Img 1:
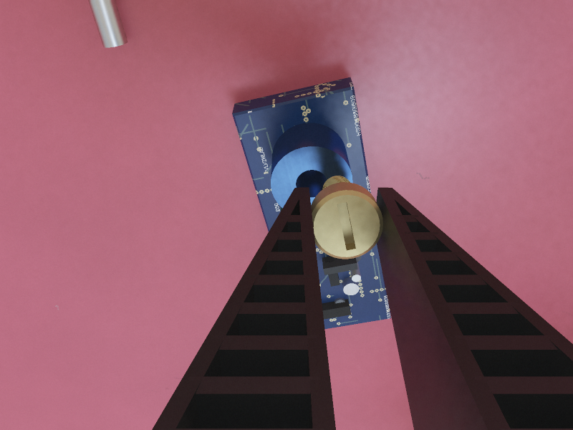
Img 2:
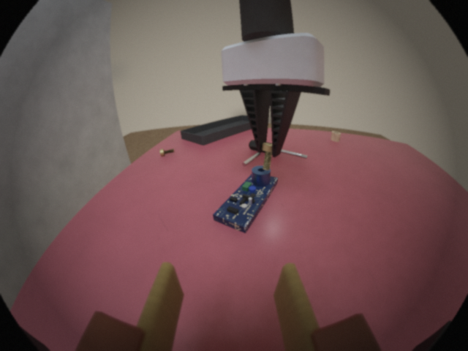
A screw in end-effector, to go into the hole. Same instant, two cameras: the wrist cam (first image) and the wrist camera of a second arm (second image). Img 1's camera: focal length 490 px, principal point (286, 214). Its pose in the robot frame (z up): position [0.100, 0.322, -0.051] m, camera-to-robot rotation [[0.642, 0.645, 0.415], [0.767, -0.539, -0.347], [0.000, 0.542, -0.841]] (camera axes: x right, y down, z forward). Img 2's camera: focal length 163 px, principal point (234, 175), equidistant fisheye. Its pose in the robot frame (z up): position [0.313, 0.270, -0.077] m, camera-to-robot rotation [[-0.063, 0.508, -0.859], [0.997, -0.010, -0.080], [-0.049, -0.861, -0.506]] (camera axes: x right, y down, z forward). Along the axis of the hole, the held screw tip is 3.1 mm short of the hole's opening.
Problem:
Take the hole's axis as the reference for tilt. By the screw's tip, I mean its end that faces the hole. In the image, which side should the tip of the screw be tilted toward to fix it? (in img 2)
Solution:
Right
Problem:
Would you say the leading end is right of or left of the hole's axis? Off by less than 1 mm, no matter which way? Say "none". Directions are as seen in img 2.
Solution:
right
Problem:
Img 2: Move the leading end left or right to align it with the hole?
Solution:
left
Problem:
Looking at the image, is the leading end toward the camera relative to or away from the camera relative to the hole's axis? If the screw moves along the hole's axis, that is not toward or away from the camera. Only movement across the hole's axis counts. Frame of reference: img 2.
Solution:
toward
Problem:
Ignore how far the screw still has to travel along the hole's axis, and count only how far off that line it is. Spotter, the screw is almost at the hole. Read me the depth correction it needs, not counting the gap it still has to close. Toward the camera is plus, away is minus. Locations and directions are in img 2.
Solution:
-3.6 mm
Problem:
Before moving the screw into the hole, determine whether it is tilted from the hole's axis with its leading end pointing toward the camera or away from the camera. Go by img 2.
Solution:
toward
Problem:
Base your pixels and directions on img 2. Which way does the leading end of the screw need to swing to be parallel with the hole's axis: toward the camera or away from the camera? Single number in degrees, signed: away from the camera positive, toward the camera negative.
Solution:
+13
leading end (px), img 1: (337, 189)
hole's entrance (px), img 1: (311, 183)
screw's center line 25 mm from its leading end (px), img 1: (345, 222)
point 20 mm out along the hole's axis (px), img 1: (315, 226)
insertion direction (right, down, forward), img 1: [0.00, -0.54, 0.84]
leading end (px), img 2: (266, 169)
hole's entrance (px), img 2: (261, 169)
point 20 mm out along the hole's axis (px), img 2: (261, 153)
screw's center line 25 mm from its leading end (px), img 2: (269, 146)
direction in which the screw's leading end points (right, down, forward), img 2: [-0.10, 0.94, 0.33]
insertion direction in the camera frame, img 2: [0.05, 0.86, 0.51]
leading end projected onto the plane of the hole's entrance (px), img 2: (266, 171)
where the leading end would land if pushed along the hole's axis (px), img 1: (336, 183)
